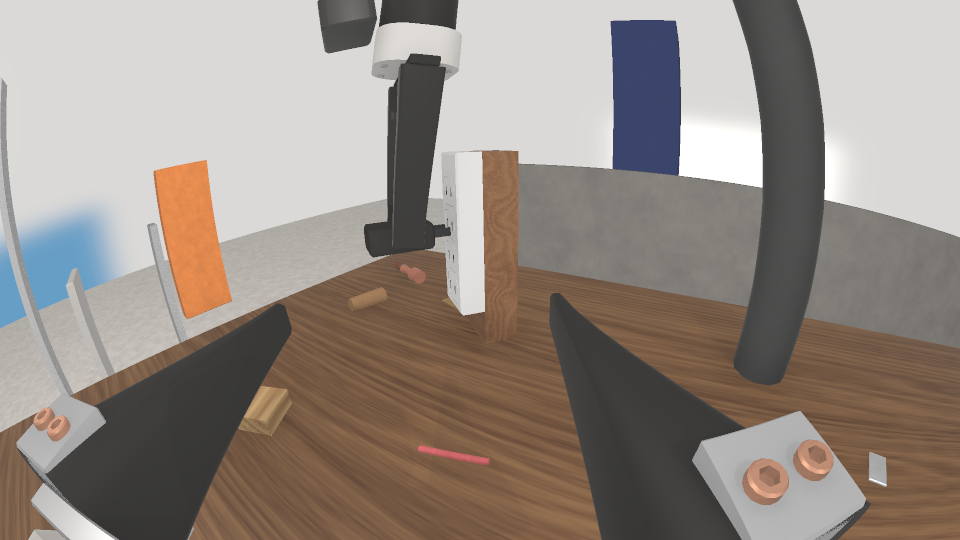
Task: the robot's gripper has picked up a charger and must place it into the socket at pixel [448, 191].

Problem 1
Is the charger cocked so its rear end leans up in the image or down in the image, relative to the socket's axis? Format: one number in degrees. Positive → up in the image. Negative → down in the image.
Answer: -1
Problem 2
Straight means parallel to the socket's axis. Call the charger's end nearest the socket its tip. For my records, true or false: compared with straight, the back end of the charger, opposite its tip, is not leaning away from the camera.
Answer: True
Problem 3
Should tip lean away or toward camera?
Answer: toward
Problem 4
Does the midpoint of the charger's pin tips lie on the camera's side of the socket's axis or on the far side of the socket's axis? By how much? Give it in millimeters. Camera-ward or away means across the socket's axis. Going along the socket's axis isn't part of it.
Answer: Unclear from this view: somewhere between 4.0 mm to the camera's side and 8.0 mm to the far side. I'd look again from closer, or from another side.
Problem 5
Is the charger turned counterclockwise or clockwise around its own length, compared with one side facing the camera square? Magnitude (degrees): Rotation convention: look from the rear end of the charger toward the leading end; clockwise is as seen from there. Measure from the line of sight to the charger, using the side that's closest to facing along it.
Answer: Clockwise, 14 deg
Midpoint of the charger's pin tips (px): (447, 229)
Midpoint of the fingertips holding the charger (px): (403, 238)
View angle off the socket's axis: 75 deg
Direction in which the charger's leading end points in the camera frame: [0.90, -0.16, 0.40]
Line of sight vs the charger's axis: 71 deg
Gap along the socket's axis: 2.3 mm
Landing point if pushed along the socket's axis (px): (450, 229)
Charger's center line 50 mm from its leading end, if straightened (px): (382, 237)
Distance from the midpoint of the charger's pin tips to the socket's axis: 29.4 mm
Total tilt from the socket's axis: 5 deg
